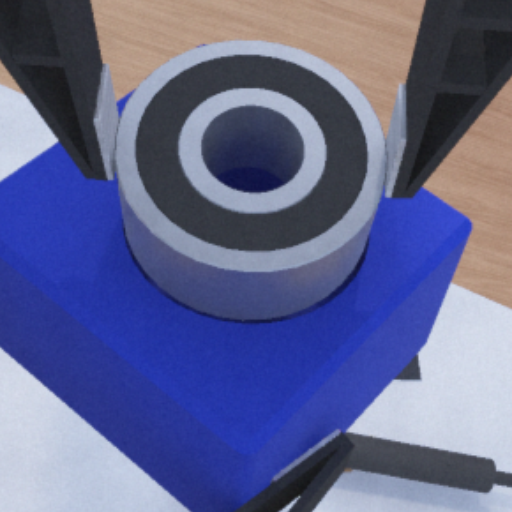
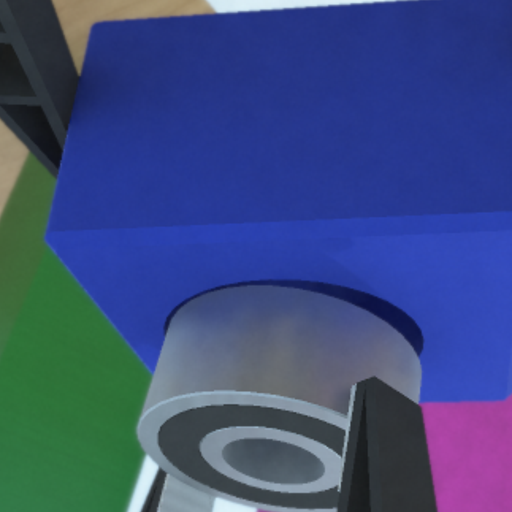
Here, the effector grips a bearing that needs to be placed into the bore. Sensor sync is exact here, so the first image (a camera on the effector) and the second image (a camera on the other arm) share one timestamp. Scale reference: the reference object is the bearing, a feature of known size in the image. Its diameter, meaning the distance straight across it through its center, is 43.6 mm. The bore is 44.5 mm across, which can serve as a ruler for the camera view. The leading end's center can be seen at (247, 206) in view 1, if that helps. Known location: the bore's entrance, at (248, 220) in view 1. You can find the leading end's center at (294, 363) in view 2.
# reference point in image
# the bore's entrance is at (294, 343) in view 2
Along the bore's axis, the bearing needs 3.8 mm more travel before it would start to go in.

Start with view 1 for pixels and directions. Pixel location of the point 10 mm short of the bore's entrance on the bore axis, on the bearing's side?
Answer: (251, 183)
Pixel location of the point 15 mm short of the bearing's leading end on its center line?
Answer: (252, 160)
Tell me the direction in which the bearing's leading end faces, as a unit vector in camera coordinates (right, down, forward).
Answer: [-0.11, 0.41, 0.91]
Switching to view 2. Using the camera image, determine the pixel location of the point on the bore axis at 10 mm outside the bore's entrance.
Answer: (291, 397)
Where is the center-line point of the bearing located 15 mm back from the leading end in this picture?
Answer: (277, 442)
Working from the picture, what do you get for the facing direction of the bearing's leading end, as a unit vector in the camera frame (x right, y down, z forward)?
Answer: [0.13, -0.82, 0.55]
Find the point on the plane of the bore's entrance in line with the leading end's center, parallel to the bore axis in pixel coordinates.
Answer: (295, 343)
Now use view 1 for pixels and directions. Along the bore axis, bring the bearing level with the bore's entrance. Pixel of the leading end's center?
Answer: (246, 220)
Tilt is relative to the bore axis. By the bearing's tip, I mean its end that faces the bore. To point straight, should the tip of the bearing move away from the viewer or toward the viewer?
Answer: toward
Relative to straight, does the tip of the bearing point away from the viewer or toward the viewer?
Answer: away
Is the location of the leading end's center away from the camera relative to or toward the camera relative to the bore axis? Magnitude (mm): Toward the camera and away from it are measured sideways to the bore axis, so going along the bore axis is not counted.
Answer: 0 mm
